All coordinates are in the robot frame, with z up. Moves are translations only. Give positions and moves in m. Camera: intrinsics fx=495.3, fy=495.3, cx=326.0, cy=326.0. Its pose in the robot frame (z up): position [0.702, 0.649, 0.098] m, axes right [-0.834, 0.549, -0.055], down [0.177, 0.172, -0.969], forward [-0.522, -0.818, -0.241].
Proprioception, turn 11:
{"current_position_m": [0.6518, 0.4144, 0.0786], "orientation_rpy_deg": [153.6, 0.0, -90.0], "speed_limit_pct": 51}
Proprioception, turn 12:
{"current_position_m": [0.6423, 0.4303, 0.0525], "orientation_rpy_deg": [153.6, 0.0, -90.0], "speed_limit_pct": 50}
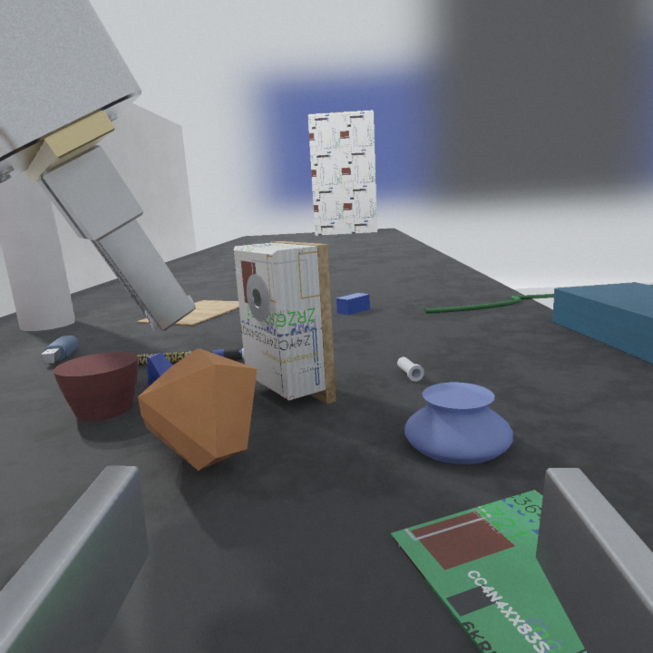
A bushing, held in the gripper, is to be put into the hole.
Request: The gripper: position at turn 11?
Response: [0.6518, 0.4144, 0.0786]
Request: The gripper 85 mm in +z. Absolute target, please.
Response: [0.6423, 0.4303, 0.1375]
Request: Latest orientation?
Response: [153.6, 0.0, -90.0]
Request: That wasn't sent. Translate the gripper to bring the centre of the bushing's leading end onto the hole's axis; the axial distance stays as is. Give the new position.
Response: [0.6423, 0.4304, 0.0497]
